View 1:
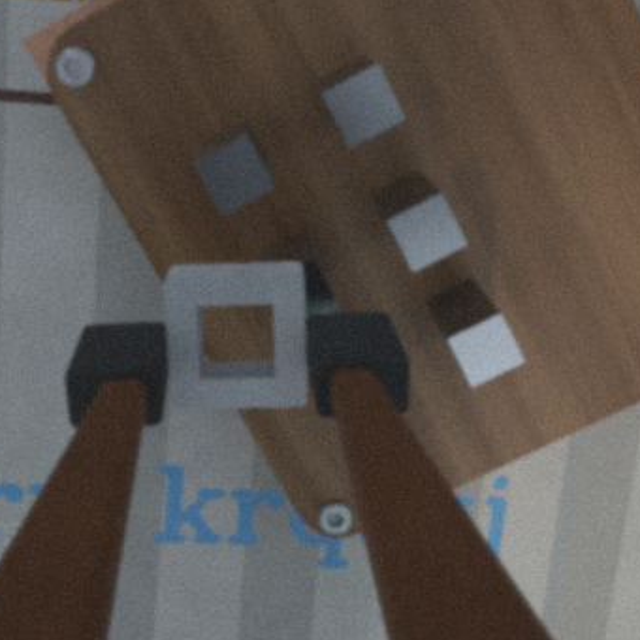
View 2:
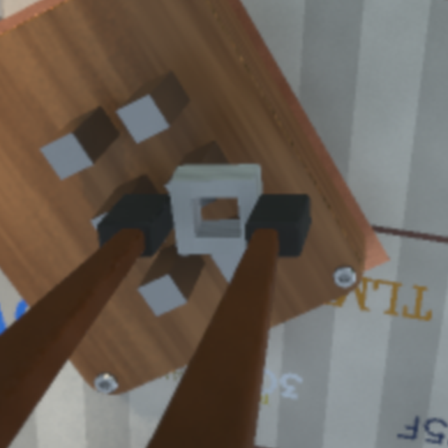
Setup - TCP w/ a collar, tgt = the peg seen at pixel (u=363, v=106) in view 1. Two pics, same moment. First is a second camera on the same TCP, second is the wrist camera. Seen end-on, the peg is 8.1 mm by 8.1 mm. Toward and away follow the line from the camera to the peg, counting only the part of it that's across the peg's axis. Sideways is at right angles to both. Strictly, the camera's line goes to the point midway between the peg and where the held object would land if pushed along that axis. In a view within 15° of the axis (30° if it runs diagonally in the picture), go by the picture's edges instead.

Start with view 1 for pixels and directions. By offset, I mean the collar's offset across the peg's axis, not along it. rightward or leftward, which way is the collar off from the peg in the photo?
leftward
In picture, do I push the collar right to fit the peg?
Yes
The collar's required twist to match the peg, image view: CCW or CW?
CCW
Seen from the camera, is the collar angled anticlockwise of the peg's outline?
No
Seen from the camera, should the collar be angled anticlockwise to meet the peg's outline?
Yes
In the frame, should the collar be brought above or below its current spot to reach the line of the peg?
Above
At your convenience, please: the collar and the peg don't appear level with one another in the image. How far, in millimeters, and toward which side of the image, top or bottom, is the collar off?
Toward the bottom, 27.7 mm
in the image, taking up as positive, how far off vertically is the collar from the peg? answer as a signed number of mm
-27.7 mm
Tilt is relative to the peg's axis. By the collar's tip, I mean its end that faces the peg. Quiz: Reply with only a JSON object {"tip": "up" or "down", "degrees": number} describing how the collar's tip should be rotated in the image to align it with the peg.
{"tip": "up", "degrees": 4}
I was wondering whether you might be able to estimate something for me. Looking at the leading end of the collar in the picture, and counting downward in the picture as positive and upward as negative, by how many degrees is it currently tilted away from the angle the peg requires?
+4°
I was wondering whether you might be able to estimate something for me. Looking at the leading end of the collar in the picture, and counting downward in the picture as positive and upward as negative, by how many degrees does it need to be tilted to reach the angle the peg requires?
-4°
